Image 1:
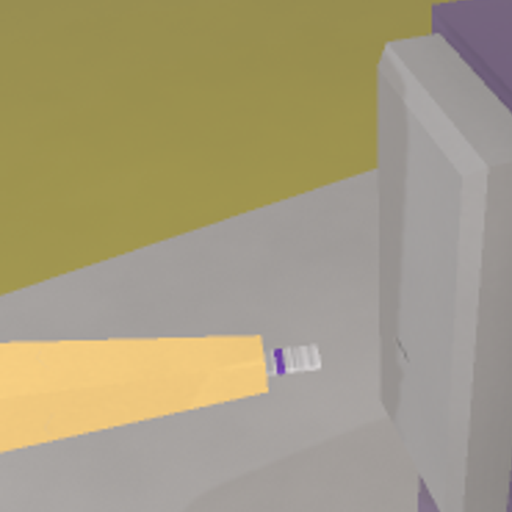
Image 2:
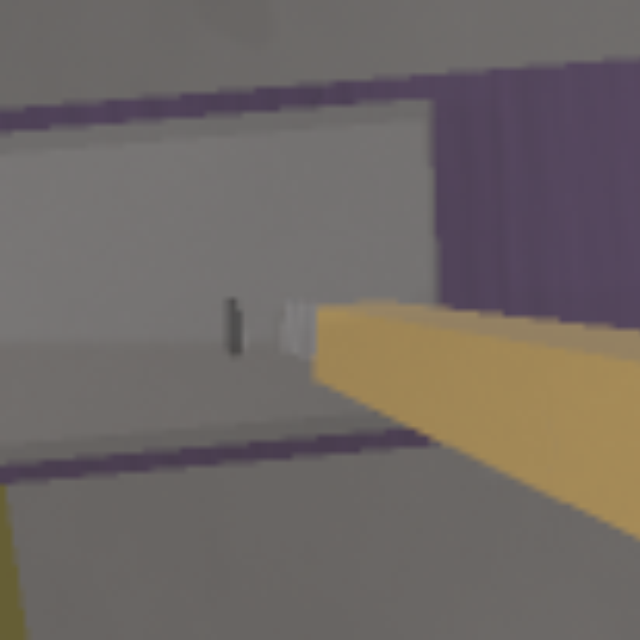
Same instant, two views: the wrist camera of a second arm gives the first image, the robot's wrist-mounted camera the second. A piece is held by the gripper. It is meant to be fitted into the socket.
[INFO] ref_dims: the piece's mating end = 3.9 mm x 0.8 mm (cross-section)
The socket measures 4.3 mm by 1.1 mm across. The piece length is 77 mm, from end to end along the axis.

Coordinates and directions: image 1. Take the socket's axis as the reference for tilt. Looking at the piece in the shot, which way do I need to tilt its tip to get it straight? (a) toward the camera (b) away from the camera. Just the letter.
b

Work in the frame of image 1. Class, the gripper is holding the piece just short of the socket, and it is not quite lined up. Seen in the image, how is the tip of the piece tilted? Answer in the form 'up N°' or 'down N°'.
down 7°

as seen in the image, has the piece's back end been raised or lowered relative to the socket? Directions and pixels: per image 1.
it's been raised.

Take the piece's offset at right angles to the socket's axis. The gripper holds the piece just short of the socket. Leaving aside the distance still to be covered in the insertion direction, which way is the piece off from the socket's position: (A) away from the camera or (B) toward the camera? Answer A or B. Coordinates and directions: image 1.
B

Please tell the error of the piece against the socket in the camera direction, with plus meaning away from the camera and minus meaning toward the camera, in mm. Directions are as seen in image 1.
-1.9 mm

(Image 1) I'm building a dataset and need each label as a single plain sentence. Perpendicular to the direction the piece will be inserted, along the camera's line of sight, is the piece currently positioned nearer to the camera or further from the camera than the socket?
It is positioned nearer to the camera.

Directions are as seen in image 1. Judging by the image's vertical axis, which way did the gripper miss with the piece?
Up
